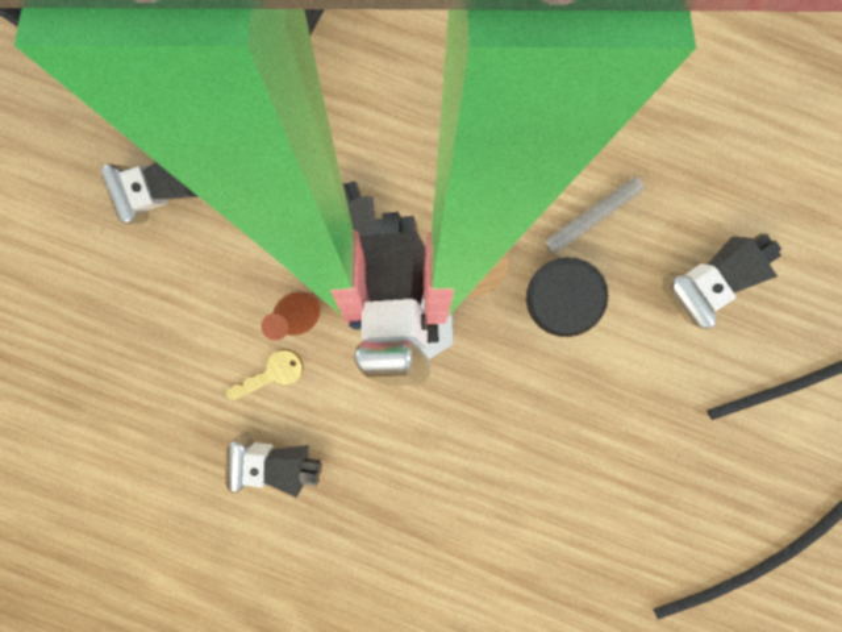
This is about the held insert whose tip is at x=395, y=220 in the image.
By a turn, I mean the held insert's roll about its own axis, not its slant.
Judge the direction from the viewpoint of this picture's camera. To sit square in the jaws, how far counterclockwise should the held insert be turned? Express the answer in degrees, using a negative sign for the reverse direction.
-12
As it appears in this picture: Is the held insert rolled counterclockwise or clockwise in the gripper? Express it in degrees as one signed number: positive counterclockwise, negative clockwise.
12
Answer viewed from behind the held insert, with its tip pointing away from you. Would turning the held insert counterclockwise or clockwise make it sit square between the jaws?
Clockwise
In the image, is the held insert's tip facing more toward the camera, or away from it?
Away
